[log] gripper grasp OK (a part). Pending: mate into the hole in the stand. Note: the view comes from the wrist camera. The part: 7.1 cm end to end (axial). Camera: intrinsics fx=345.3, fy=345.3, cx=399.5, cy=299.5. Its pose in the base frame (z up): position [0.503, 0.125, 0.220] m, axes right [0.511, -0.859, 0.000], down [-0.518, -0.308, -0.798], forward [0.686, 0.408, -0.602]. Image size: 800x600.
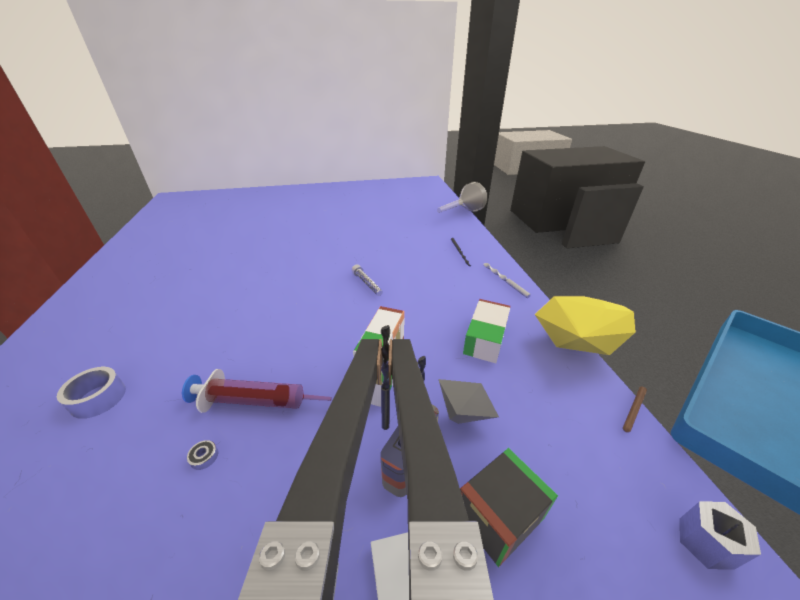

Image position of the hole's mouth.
[402, 442]
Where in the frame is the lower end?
[385, 427]
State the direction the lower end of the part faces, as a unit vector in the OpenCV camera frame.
[-0.02, 0.85, 0.52]
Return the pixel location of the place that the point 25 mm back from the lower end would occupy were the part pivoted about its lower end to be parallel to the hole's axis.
[384, 399]
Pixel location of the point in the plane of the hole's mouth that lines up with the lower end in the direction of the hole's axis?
[385, 436]
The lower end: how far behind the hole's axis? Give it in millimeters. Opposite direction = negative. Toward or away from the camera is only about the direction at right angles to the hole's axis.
4.3
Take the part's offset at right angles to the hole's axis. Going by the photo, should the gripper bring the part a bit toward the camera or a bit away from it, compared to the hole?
A bit toward the camera, 4.3 mm.
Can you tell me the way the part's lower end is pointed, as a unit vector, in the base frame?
[-0.10, -0.03, -0.99]
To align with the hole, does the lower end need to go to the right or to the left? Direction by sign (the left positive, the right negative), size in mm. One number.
-9.8
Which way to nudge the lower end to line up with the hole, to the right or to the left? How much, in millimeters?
9.8 mm right
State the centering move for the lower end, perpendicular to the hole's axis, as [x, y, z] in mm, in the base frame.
[1.6, -10.5, 0.0]
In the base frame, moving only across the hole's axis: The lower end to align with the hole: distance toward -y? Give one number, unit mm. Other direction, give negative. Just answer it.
10.5
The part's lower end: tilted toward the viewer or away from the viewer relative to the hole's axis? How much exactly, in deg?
6° toward
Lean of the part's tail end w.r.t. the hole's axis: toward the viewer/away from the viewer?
Away
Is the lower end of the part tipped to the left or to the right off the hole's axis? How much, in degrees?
1° left
